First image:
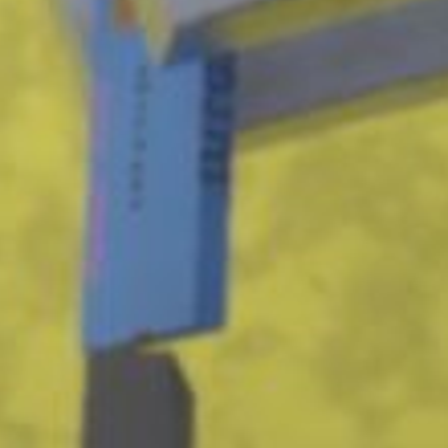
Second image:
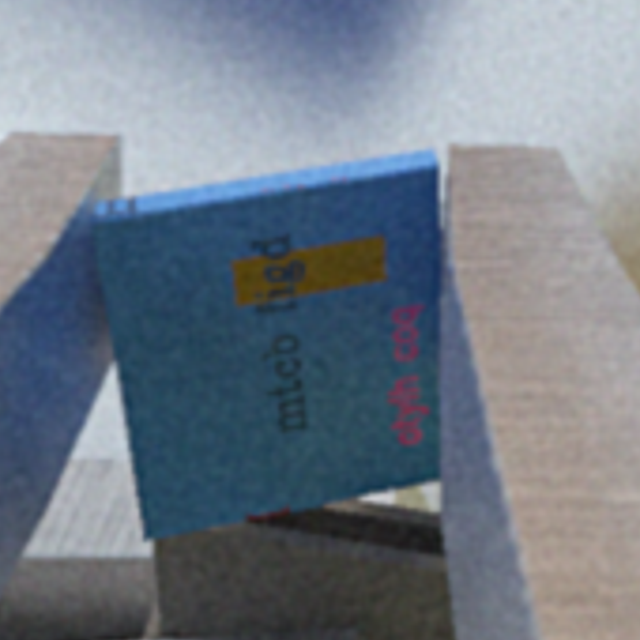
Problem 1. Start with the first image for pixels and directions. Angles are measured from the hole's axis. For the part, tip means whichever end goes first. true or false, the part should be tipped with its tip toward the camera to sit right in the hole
true

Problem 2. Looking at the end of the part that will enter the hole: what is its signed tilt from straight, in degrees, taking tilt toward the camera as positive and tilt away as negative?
-3°

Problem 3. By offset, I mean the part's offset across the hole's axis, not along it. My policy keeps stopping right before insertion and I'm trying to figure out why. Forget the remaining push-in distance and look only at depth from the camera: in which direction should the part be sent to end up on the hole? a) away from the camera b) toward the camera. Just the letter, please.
a

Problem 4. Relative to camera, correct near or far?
Far
